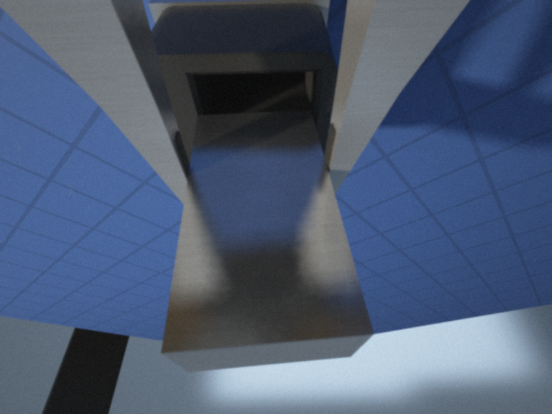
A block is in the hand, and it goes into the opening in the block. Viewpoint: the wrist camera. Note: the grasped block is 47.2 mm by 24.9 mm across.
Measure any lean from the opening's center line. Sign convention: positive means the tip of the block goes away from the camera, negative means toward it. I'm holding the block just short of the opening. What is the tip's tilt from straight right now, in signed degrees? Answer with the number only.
3

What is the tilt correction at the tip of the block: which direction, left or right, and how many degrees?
Right, 4°

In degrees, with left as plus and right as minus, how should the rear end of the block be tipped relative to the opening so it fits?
+4°

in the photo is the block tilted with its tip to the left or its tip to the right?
left

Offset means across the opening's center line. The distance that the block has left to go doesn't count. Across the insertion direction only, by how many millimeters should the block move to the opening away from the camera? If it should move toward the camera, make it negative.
-14.0 mm
